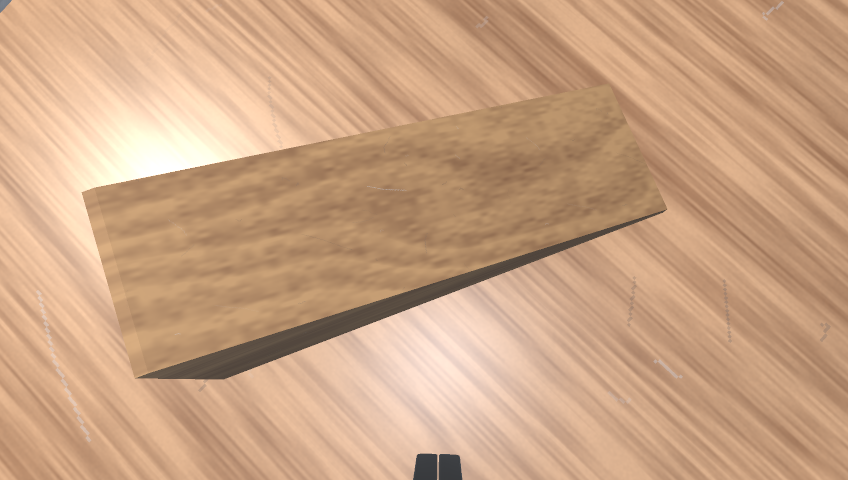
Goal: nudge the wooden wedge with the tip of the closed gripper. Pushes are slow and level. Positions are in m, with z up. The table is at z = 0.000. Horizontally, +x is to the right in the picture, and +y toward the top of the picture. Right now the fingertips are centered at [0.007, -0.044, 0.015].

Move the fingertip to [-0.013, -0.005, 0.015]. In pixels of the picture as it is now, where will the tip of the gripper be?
[326, 246]

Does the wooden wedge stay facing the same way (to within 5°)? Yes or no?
No
